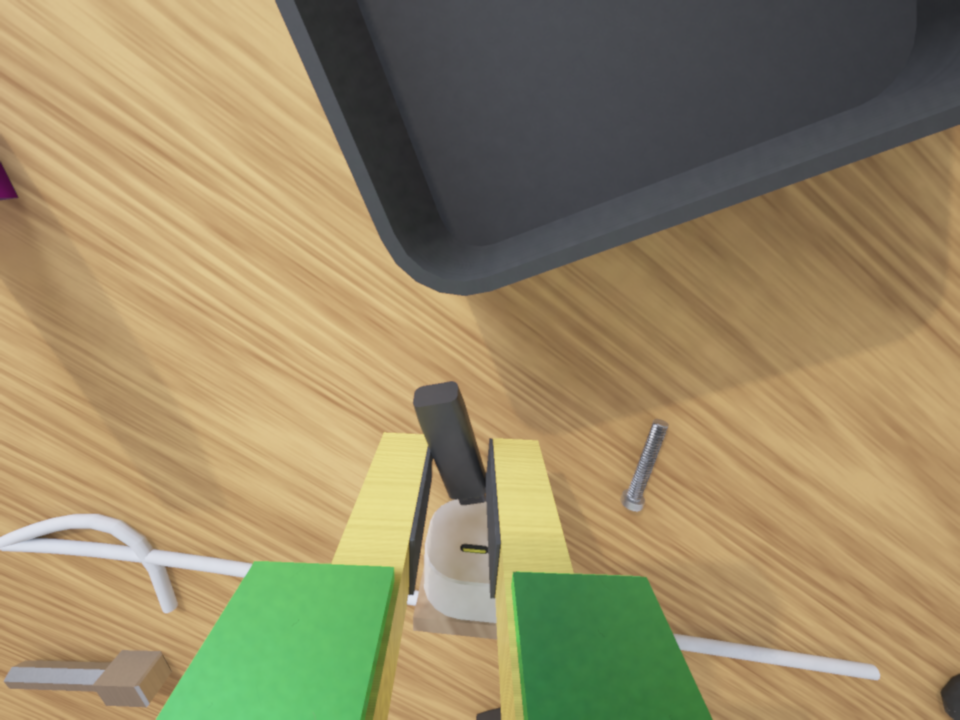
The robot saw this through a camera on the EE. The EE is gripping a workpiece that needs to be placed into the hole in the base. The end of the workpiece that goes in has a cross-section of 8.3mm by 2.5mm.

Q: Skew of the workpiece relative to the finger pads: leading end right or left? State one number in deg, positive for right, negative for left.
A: 15

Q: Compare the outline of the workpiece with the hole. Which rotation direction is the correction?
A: Clockwise

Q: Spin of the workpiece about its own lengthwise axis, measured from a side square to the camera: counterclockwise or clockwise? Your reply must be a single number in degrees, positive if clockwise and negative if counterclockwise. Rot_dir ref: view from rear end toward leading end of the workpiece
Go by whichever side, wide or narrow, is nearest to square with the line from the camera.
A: 16

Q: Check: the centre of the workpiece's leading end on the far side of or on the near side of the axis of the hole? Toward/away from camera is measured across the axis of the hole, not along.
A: Far side

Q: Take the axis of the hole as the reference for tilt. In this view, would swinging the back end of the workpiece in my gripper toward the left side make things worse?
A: Yes

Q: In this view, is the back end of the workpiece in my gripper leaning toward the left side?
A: Yes

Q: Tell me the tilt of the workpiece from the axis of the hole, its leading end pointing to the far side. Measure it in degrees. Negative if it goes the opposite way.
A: 15

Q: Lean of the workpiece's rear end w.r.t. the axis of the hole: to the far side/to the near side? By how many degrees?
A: Near side, 15°
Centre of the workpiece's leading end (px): (473, 501)
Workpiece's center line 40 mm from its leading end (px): (438, 403)
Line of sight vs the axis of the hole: 42°
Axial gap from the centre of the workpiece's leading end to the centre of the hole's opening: 15.5 mm
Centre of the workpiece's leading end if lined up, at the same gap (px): (477, 509)
